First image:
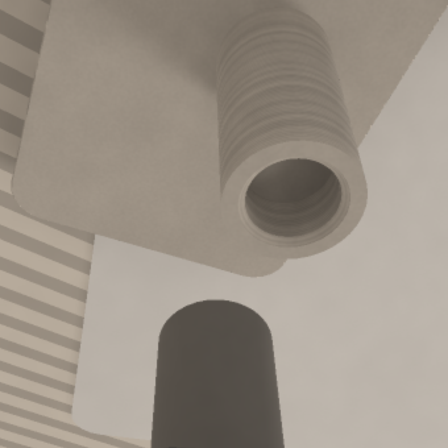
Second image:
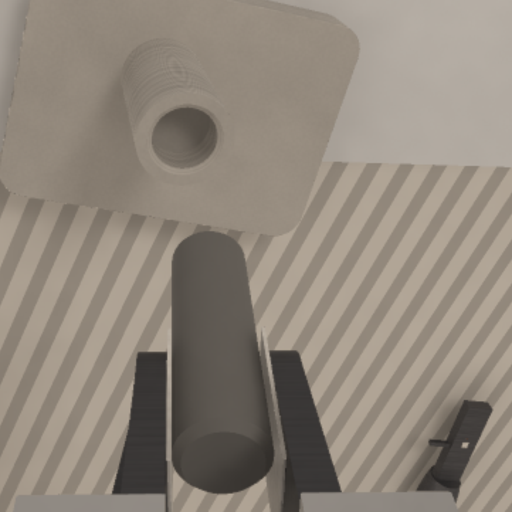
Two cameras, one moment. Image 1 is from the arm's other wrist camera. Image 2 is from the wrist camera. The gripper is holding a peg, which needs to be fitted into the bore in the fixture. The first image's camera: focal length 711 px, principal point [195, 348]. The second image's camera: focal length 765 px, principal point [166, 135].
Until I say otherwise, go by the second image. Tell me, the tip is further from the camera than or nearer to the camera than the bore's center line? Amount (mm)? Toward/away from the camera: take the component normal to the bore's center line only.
12.4 mm further
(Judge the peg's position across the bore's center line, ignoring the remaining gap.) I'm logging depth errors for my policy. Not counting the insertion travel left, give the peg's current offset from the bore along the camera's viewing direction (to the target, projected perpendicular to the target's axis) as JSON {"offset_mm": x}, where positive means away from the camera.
{"offset_mm": 12.4}
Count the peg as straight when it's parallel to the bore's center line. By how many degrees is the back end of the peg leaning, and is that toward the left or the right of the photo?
8°, toward the left.
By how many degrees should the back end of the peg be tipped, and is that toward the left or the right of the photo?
8°, toward the right.
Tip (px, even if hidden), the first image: [215, 338]
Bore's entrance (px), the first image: [293, 204]
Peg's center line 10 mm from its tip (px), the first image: [216, 392]
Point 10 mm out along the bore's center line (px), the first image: [299, 246]
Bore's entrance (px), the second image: [185, 140]
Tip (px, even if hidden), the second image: [208, 258]
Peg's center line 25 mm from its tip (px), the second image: [214, 341]
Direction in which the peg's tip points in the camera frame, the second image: [0.01, -0.42, 0.91]
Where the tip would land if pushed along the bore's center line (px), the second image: [186, 191]
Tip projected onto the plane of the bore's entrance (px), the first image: [211, 197]
